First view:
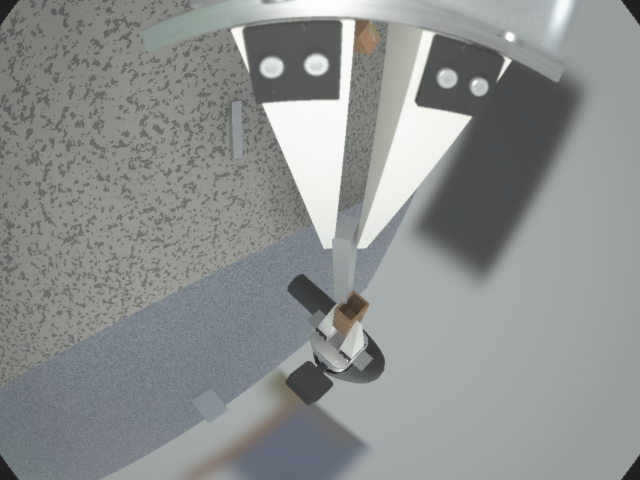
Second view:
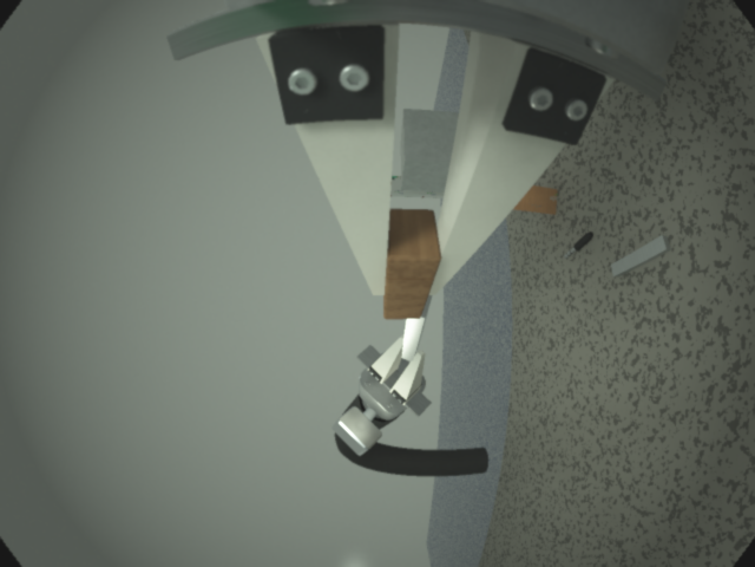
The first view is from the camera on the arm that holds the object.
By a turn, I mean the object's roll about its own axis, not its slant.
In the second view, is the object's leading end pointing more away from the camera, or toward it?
toward

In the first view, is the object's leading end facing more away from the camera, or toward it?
away

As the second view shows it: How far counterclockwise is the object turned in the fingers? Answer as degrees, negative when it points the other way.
24

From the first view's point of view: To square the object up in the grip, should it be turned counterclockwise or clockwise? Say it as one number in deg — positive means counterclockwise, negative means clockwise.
24
